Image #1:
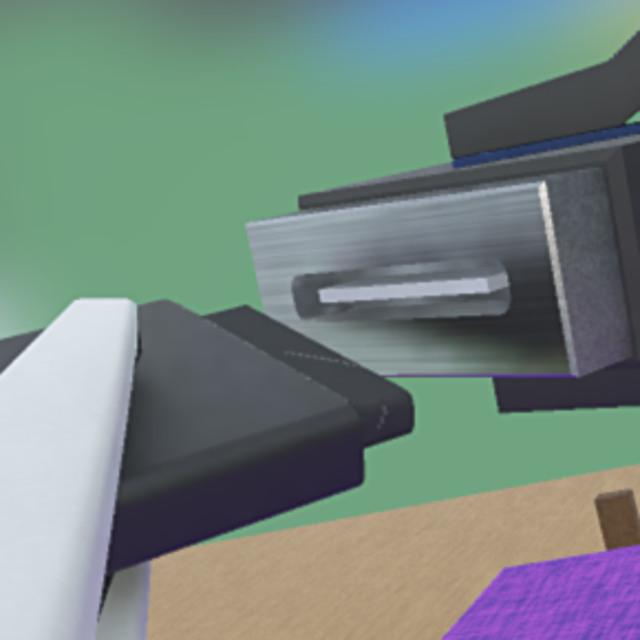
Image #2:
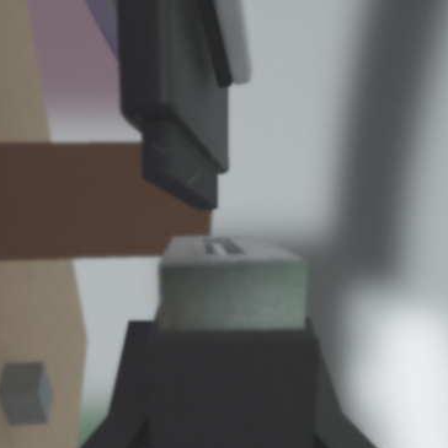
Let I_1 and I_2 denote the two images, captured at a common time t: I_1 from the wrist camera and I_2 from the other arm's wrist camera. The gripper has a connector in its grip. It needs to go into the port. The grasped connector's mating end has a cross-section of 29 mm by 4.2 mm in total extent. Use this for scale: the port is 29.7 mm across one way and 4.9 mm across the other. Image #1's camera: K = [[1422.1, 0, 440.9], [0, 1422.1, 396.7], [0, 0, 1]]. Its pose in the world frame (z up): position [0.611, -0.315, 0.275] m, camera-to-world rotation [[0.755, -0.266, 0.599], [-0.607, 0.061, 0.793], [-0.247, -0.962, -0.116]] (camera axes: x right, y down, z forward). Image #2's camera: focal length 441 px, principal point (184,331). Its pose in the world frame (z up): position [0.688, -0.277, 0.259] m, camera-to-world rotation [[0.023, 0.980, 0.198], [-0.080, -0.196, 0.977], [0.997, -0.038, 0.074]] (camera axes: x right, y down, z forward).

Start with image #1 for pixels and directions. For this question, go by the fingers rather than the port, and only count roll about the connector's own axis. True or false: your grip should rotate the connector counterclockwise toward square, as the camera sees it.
False

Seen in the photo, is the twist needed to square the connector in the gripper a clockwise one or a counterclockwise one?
It's a clockwise twist.

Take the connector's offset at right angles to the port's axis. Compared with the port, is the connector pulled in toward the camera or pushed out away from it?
Pushed out

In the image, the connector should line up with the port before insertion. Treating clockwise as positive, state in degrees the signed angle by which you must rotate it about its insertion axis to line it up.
-16°

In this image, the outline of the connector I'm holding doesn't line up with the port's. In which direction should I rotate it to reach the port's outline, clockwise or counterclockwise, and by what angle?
Counterclockwise, 16°.

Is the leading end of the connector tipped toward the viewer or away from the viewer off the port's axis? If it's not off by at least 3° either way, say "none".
Toward

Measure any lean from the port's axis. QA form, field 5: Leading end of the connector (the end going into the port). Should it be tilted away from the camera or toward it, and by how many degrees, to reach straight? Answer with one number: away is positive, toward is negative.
9°
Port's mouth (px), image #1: (392,293)
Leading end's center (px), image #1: (323,363)
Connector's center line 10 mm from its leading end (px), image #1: (225,392)
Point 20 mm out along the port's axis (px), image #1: (215,345)
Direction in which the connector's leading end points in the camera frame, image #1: [0.81, -0.26, 0.53]
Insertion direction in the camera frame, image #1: [0.71, -0.26, 0.66]
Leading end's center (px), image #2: (187,197)
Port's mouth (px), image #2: (219,244)
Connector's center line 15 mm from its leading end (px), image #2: (185,95)
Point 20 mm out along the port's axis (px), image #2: (220,100)
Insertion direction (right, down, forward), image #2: [0.02, 0.96, 0.27]
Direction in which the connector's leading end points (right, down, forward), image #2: [0.02, 0.99, 0.12]
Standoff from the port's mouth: 7 mm
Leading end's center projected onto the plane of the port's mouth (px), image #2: (188,243)
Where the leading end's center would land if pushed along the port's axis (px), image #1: (381,345)
